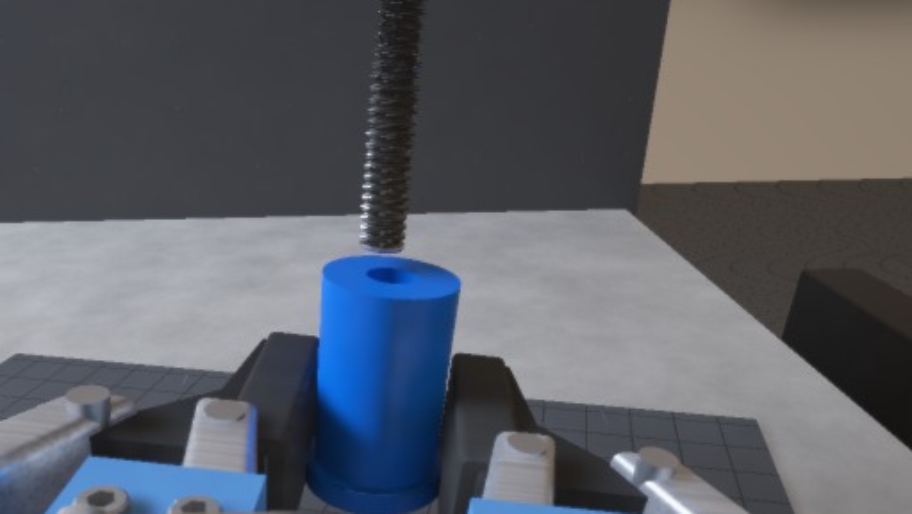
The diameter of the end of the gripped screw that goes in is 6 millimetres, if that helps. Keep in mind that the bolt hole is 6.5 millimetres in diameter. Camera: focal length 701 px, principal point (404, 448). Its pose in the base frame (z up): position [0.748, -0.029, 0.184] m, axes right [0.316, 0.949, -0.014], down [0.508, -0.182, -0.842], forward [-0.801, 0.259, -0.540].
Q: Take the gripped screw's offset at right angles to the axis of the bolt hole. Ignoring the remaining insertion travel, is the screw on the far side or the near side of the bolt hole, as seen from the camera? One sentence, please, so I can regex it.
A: It is on the far side.
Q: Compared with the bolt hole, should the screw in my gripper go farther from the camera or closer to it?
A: It should go closer to the camera.
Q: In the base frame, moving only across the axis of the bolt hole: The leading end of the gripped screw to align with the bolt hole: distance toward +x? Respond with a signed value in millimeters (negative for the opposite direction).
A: 4
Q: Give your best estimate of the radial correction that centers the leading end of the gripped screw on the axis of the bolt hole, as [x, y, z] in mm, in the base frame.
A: [4.0, 0.4, -0.1]
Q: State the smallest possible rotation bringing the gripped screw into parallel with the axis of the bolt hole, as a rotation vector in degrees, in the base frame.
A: [0, 0, 0]
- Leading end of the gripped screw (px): (381, 247)
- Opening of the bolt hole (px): (392, 275)
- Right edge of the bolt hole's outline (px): (417, 278)
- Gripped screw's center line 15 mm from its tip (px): (392, 119)
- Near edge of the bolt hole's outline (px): (391, 283)
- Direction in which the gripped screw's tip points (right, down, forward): [-0.10, 0.85, 0.51]
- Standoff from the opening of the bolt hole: 2 mm
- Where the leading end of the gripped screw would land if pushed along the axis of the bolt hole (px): (380, 265)
